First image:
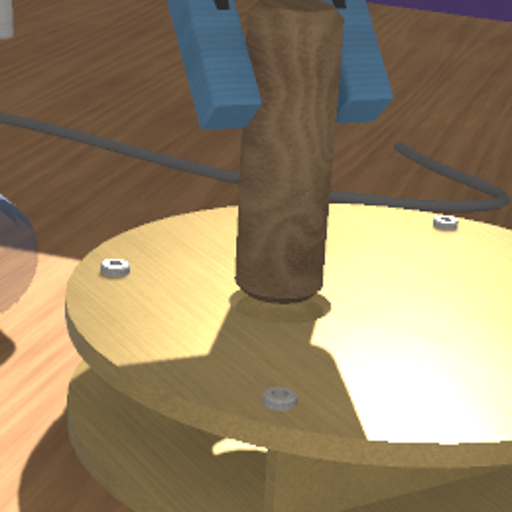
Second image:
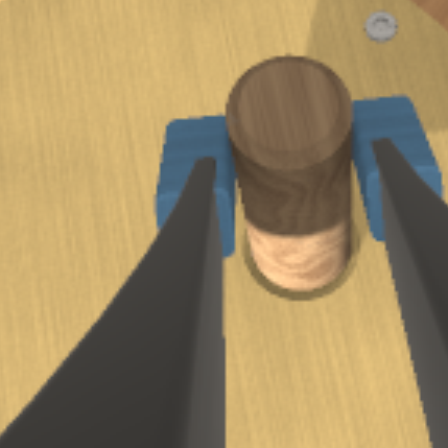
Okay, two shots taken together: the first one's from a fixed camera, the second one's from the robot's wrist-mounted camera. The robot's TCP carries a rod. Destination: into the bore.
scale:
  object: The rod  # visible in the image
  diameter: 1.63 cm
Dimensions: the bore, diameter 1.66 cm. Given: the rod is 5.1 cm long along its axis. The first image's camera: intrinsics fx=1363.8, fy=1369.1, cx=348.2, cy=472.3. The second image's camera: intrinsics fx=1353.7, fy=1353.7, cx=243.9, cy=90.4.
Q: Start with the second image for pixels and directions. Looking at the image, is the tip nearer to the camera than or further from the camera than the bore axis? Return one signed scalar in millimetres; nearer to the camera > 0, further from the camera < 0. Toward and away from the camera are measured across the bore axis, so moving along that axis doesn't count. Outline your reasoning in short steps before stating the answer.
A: The second image: tip at (302, 245), bore at (301, 244)
The first image: tip at (278, 291), bore at (280, 303)
Let g be the gap along the axis, d the offset away from the second image's camera, and s the offset to the right in the second image
s ≈ 0.1 mm
In the second image it looks -0.1 mm out along the axis: 0.35 g + 0.94 d = -0.1
In the first image it looks 2.2 mm out along the axis: 0.93 g - 0.33 d - 0.16 s = 2.2
Solving: g = 2.1 mm, d = -0.9 mm
Final answer: 0.9
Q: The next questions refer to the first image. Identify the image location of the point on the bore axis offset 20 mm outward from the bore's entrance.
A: (287, 198)
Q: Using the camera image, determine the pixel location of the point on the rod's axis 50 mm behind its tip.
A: (296, 11)
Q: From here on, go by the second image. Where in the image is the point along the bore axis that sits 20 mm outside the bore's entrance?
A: (296, 197)
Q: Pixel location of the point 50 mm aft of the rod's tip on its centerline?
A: (288, 109)
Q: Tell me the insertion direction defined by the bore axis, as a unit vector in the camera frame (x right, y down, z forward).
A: [0.07, 0.45, 0.89]
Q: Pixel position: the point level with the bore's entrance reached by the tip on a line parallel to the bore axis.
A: (302, 249)
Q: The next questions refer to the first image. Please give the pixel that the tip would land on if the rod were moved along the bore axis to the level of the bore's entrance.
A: (277, 301)
